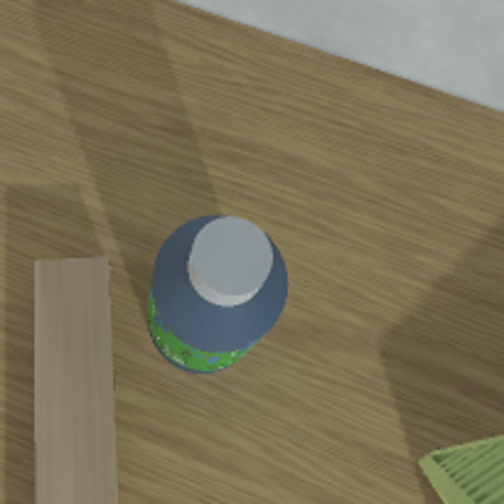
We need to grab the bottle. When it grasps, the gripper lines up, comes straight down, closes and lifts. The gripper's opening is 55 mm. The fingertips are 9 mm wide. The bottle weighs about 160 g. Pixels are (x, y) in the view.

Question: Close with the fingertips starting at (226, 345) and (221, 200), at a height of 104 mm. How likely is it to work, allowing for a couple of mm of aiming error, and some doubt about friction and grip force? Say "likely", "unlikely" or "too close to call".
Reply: likely
